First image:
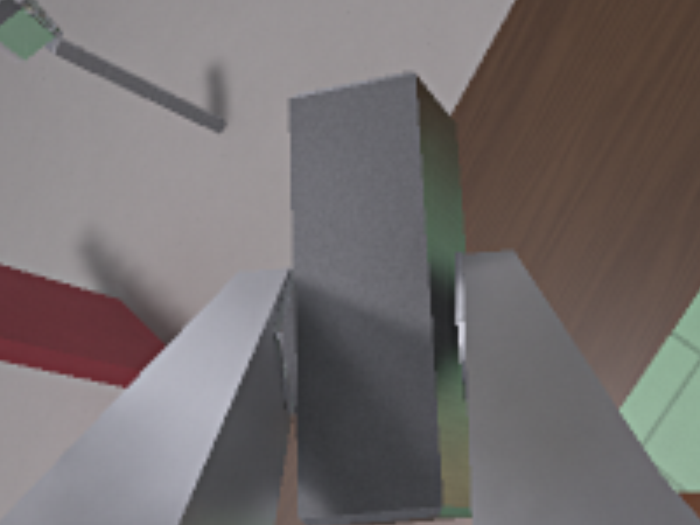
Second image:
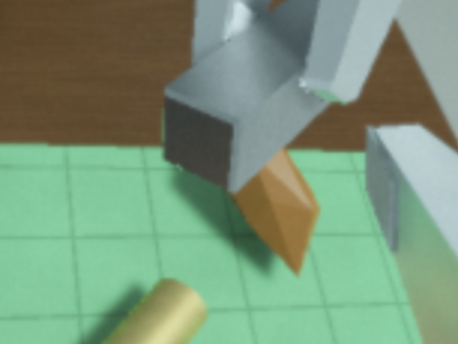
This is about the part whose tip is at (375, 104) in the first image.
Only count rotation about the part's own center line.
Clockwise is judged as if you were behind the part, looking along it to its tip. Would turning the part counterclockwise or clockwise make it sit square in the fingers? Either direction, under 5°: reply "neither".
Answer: clockwise
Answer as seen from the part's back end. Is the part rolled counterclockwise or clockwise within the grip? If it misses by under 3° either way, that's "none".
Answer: counterclockwise
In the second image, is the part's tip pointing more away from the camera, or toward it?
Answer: toward
